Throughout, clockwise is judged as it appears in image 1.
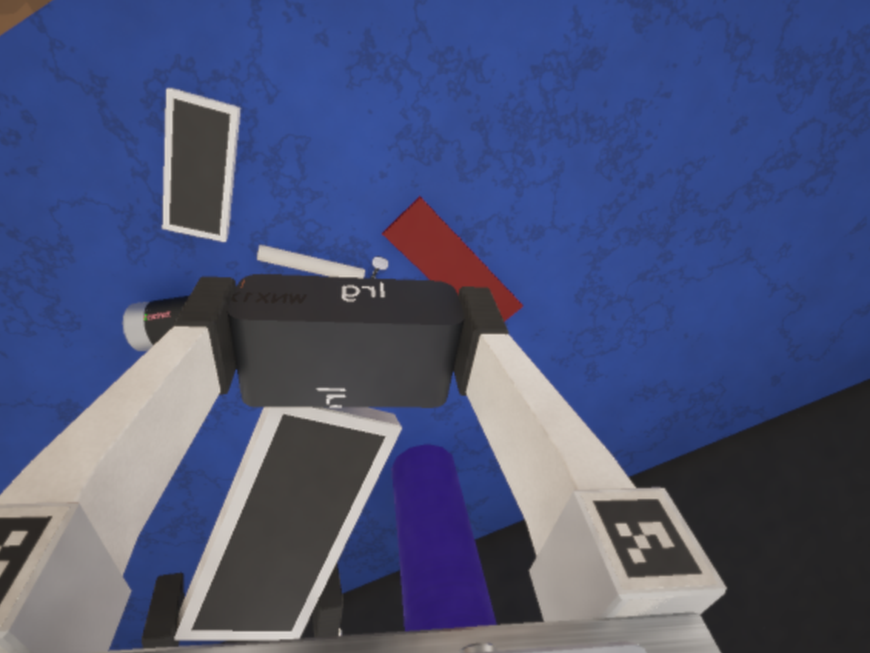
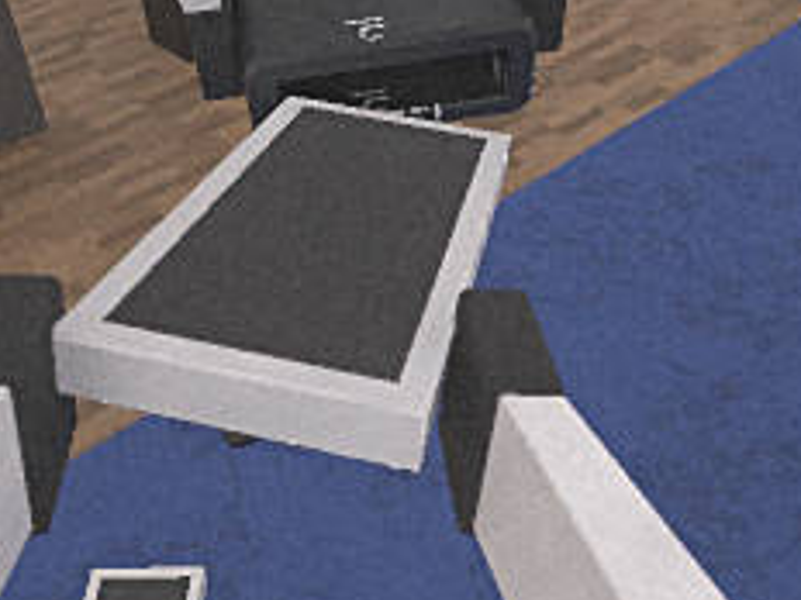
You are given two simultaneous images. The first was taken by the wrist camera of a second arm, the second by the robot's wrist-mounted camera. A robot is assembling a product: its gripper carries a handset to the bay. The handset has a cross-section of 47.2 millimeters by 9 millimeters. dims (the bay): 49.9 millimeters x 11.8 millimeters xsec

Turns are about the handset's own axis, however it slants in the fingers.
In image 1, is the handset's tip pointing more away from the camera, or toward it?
toward
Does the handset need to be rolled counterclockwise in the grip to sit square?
no
